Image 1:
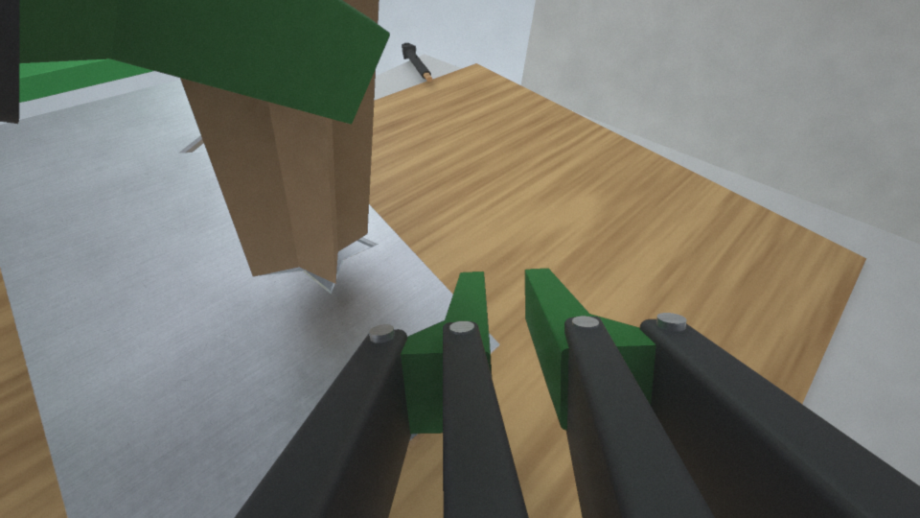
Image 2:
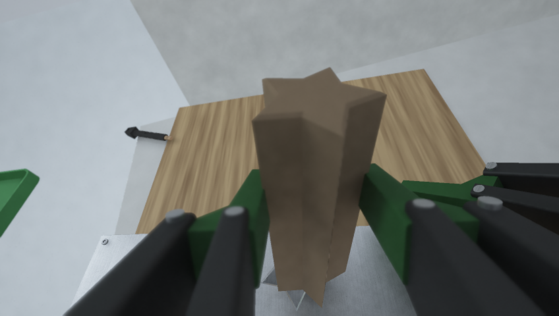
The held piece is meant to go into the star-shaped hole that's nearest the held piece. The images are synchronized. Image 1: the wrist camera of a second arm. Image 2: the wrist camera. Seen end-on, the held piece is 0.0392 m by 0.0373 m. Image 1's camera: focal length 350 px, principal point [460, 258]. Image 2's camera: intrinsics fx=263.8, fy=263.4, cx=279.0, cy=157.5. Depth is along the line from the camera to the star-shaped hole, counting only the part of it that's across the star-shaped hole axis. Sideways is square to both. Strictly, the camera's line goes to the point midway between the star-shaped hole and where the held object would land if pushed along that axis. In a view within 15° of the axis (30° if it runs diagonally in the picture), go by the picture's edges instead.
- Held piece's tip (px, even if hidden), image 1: [307, 242]
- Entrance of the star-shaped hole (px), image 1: [318, 244]
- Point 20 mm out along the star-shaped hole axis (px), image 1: [305, 210]
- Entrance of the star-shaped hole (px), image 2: [294, 269]
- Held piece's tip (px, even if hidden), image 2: [308, 271]
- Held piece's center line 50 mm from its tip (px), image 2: [310, 220]
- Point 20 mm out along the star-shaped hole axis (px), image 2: [293, 259]
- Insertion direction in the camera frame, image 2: [0.08, 0.63, 0.77]
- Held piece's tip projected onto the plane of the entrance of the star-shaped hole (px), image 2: [308, 278]
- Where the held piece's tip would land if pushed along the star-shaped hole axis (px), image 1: [316, 265]
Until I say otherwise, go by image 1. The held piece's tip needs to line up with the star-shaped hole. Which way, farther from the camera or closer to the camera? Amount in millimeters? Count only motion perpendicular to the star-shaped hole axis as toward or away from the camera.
Farther, 9.1 mm
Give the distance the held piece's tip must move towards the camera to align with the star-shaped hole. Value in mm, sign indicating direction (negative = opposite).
-9.1
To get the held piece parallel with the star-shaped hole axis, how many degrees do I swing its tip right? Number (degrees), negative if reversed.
+9
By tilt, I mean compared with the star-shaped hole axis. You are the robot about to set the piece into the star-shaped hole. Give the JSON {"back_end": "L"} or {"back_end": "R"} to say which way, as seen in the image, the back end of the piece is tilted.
{"back_end": "R"}
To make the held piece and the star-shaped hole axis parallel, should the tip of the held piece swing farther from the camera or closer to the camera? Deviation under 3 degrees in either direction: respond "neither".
neither
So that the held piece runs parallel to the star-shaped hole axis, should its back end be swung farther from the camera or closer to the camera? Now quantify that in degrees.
Closer, 1 degree
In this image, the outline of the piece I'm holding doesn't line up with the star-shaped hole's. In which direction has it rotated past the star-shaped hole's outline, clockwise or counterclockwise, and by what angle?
Counterclockwise, 15°.
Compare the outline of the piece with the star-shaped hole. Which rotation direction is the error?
Counterclockwise
